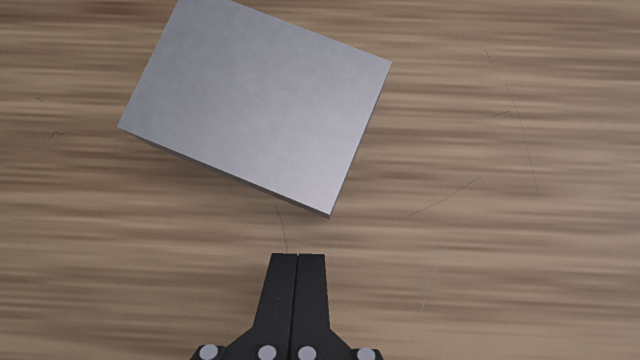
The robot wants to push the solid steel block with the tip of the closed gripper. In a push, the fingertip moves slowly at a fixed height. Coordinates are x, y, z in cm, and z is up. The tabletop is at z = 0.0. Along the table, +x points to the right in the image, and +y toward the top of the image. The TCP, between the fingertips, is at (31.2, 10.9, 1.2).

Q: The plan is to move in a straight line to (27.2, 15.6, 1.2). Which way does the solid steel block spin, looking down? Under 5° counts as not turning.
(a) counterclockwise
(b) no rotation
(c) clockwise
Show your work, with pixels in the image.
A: The push goes from (298, 275) to (190, 144).
In the image, it goes mostly up.
The center of mass is at (261, 107).
The push's line passes left of the center of mass.
Pushing up, left of the center of mass, turns it clockwise.
Answer: c

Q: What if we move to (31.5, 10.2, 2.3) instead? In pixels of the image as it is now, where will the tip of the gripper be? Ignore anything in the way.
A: (304, 299)
